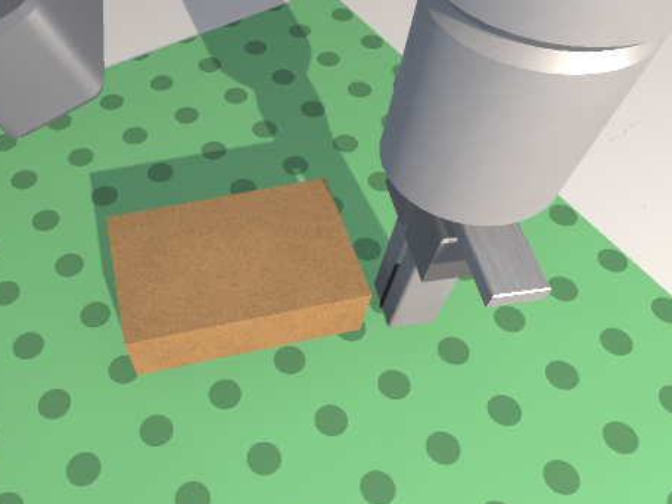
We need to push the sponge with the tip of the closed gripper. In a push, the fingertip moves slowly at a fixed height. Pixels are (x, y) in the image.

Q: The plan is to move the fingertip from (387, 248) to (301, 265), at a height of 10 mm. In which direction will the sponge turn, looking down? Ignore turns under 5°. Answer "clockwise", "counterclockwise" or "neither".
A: neither

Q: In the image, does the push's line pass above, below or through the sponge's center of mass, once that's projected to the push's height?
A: Through it

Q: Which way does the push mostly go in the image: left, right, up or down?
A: left
